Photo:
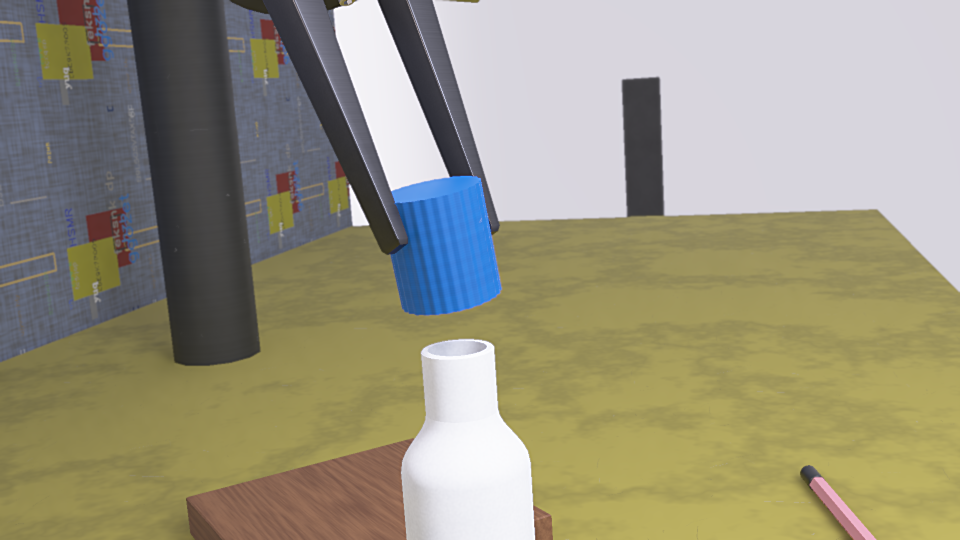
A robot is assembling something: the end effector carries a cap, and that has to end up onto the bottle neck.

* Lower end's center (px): (451, 297)
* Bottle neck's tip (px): (457, 348)
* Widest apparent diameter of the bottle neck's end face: 73 px
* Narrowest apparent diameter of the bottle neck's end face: 18 px
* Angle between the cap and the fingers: 29.4°
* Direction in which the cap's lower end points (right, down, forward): [0.18, 0.95, 0.26]
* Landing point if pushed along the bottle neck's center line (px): (455, 347)
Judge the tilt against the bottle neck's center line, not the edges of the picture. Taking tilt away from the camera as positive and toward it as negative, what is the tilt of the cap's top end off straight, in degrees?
-5.0°
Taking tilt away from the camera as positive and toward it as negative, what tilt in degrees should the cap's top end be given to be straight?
+5.0°
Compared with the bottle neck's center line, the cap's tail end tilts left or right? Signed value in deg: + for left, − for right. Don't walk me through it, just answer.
+7.1
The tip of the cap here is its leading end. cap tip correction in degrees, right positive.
-7.1
